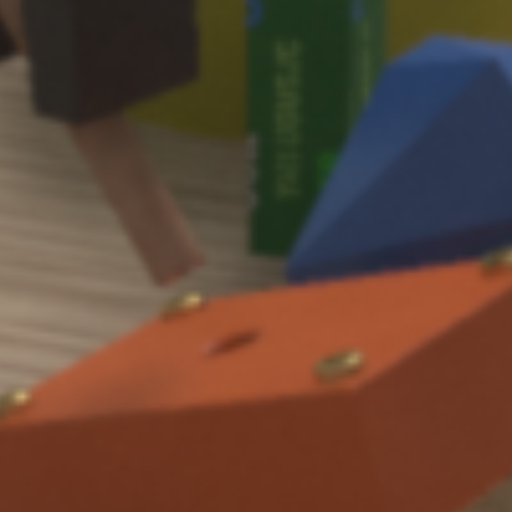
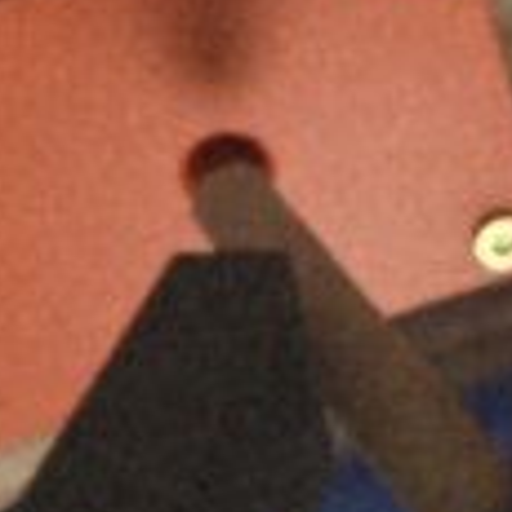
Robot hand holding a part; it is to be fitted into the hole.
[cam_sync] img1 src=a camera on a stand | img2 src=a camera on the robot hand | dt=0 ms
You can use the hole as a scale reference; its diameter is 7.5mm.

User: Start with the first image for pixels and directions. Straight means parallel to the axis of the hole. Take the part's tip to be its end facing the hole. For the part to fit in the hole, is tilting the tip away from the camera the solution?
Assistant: Yes
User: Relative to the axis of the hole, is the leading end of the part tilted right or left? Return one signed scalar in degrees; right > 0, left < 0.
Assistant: 11
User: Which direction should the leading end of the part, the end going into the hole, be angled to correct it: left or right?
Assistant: left
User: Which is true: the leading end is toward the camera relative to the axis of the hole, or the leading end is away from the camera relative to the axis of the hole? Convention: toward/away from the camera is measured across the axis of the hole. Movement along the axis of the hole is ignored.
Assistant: Toward
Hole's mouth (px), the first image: [228, 343]
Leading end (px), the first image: [182, 275]
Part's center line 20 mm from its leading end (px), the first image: [103, 136]
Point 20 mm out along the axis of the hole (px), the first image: [179, 194]
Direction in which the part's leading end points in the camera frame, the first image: [0.50, 0.86, -0.05]
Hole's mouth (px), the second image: [227, 170]
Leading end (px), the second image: [230, 199]
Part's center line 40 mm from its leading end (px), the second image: [421, 441]
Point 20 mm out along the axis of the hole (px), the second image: [233, 289]
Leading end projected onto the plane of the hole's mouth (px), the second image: [227, 141]
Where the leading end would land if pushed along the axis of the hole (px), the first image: [208, 353]
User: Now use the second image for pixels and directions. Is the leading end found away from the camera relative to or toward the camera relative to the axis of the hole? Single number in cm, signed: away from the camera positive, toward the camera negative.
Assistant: -0.32
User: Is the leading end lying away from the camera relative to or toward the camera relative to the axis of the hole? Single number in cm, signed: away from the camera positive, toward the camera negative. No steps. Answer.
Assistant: -0.32
